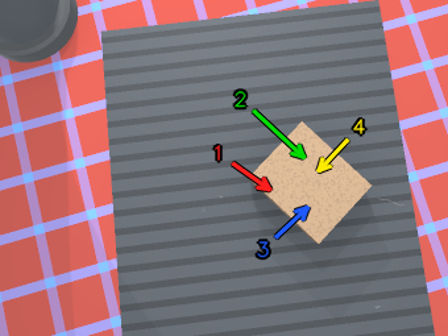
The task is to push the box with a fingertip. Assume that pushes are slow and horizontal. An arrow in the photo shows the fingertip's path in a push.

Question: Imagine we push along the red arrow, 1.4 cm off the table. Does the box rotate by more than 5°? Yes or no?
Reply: Yes
